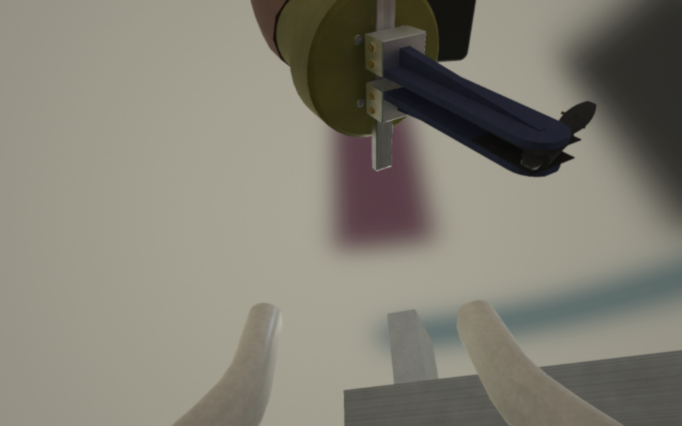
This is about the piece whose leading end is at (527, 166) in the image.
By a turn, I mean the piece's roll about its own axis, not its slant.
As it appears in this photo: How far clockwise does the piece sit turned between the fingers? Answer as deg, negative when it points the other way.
+10
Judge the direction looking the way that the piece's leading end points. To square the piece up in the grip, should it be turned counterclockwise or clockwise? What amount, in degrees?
Clockwise, 10 deg
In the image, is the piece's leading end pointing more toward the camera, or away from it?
Toward
